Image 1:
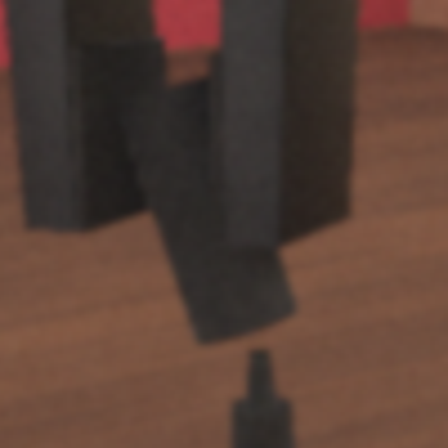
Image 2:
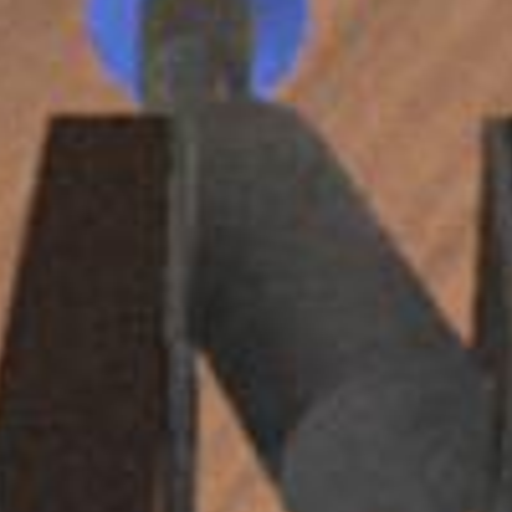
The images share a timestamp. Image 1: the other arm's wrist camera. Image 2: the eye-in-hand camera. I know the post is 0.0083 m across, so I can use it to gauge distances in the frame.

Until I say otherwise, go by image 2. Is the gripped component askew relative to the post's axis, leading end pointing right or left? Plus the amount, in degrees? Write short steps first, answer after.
Leading end at (232, 188)
20 mm back along its center line: (335, 360)
If it were straight, that would be at (229, 365)
The difference has a component of 106.6 px right
At about 17.68 px/mm, that's 106.6 / 17.68 = 6.0 mm
Its rear end leans asin(6.0 / 20) = 17° that way, so its leading end points left
Answer: Left, 17 degrees
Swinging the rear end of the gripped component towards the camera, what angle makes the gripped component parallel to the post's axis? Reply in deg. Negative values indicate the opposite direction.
0
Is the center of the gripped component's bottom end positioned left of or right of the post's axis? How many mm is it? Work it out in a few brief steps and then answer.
Leading end at (232, 188), post at (191, 136)
Gap along the axis ≈ 2.1 mm
Pushed straight on, it lands at (232, 172)
Its miss has a component of 42.3 px right
Scale that way ≈ 15.8 px/mm
Offset = 42.3 / 15.8 = 2.7 mm
Answer: Right, 2.7 mm
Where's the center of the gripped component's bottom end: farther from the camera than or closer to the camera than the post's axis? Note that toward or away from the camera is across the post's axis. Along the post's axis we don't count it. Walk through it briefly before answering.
Image 2: leading end at (232, 188), post at (191, 136)
Image 1: leading end at (247, 327), post at (259, 351)
Let g be the gap along the axis, d the offset away from image 2's camera, and s the offset to the right in image 2
s ≈ 2.7 mm
In image 2 it looks 3.2 mm out along the axis: 0.48 g + 0.88 d - 0.02 s = 3.2
In image 1 it looks 3.0 mm out along the axis: 0.96 g + 0.26 d + 0.13 s = 3.0
Solving: g = 2.1 mm, d = 2.6 mm
Answer: Farther
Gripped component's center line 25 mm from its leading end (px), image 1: (181, 127)
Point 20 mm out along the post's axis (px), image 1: (252, 186)
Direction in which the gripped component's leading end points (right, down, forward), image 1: [0.30, 0.92, 0.24]
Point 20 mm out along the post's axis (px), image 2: (183, 307)
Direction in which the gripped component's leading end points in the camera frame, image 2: [-0.30, -0.52, 0.80]
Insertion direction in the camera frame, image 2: [0.00, -0.54, 0.84]
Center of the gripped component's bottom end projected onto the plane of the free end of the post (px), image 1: (248, 343)
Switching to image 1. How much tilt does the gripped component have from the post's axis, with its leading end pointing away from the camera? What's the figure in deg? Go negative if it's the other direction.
-8
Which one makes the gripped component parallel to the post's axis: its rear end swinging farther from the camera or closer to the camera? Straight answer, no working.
Closer
